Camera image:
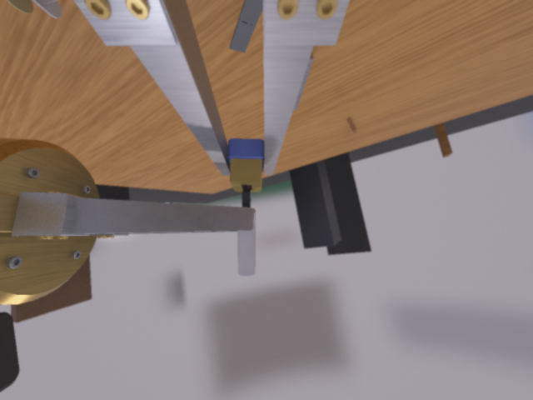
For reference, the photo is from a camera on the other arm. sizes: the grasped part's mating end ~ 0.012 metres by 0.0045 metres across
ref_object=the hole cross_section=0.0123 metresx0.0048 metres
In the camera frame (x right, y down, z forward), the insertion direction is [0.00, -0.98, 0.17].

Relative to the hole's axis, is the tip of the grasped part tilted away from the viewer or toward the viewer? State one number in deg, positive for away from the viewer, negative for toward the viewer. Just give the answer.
-20
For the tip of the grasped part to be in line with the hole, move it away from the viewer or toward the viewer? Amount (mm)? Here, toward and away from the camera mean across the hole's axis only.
Can't tell exactly from this view: somewhere between 2 mm toward and 9 mm away. A closer look or another angle would help.
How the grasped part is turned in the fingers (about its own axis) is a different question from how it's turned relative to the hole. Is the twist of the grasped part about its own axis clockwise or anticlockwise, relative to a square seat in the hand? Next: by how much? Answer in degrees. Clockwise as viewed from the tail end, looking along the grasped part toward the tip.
Anticlockwise, 7°
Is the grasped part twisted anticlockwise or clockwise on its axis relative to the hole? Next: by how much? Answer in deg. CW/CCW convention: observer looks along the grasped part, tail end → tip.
0°
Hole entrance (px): [246, 187]
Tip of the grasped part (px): [246, 190]
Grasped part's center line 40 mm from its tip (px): [247, 256]
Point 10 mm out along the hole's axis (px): [246, 204]
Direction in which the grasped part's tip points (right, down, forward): [0.01, -0.98, -0.17]
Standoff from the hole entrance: 2 mm
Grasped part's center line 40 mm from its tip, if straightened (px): [245, 263]
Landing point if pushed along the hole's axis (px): [246, 186]
